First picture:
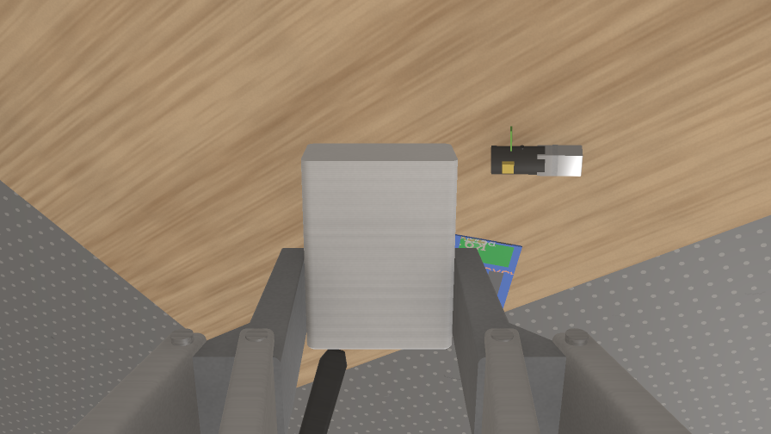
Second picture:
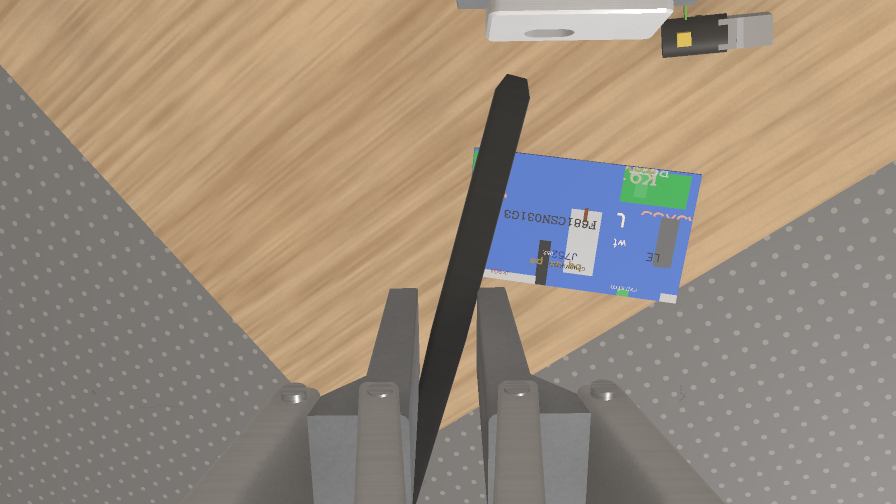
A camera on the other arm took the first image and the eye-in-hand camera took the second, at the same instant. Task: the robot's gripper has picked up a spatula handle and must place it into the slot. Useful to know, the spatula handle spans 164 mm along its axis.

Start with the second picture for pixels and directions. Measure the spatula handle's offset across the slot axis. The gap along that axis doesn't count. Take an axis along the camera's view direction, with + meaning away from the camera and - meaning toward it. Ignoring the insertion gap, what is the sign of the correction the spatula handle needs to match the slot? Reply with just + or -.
-
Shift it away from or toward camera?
Toward
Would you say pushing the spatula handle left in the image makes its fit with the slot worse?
Yes
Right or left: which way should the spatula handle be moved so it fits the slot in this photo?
right
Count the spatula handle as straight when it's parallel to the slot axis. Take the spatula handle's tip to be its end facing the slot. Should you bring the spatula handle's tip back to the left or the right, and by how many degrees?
The left, 15°
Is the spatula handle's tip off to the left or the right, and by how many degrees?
The right, 15°
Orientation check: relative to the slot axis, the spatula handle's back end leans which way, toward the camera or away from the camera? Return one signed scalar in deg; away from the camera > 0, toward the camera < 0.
-2
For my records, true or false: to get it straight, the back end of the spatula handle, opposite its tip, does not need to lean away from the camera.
False
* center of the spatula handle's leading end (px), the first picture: x=336, y=350
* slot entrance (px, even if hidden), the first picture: x=361, y=325
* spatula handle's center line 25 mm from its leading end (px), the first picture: x=316, y=421
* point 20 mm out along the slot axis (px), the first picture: x=361, y=387
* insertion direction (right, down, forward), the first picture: [0.00, -0.96, -0.30]
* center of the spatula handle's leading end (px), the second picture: x=516, y=77
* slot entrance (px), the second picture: x=549, y=33
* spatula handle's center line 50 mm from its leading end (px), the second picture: x=461, y=285
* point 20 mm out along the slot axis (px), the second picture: x=550, y=120
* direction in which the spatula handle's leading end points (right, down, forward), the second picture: [0.26, -0.97, 0.03]
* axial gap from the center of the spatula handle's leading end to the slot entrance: 9.4 mm
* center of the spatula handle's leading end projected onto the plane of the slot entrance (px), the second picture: x=516, y=37
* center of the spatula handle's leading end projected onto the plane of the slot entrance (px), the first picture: x=336, y=321
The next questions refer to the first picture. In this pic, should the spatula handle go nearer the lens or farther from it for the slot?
Nearer
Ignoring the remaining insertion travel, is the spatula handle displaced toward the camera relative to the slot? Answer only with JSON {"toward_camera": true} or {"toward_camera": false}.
{"toward_camera": false}
